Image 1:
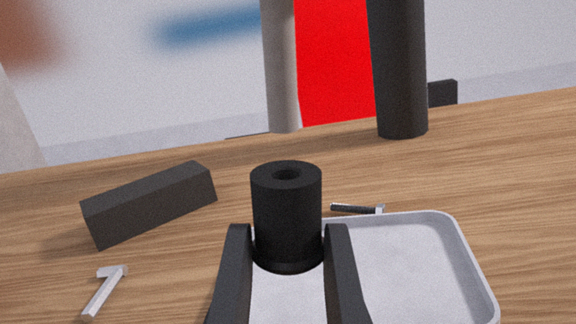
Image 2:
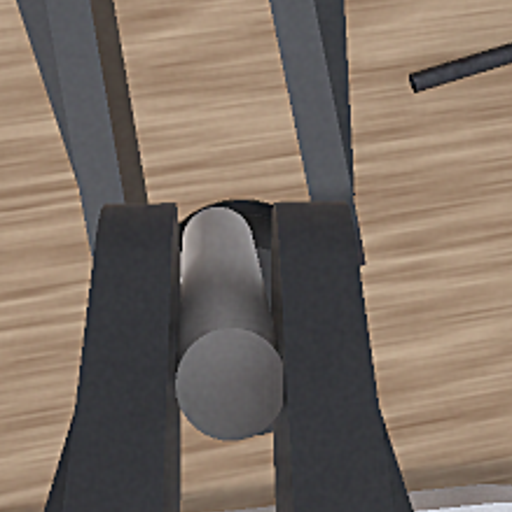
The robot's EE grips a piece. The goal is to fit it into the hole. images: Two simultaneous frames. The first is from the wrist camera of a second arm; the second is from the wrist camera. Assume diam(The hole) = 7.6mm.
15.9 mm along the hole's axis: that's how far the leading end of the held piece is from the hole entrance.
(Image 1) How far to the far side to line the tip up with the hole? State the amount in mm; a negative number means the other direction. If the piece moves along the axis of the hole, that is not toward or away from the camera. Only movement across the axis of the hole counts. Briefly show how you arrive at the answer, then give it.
Image 1: tip at (283, 129), hole at (285, 173)
Image 2: tip at (217, 242), hole at (245, 341)
Let g be the gap along the axis, d the offset away from image 1's camera, and s the offset to the right in image 1
s ≈ 0.0 mm
In image 1 it looks 9.4 mm out along the axis: 0.92 g + 0.4 d = 9.4
In image 2 it looks -8.8 mm out along the axis: 0.23 g + 0.96 d + 0.13 s = -8.8
Solving: g = 15.9 mm, d = -13.0 mm
=> 13.0
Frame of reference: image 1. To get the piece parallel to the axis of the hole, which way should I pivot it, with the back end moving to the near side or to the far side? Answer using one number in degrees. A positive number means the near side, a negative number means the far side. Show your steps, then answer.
If it were straight, the piece would be seen about 73° from end-on
It's seen about 74° from end-on
Its back end leans 74 - 73 = 1° to the far side, so its tip points to the near side
=> 1
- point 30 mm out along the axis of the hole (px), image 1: (280, 55)
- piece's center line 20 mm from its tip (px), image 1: (278, 30)
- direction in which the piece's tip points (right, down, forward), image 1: [0.05, 0.93, 0.37]
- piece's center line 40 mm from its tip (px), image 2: (228, 351)
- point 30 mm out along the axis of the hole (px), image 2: (252, 430)
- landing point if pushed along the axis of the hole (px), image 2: (217, 215)
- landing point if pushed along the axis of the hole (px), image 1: (286, 195)
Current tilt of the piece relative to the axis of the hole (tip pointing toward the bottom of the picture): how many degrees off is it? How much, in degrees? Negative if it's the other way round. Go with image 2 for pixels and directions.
0
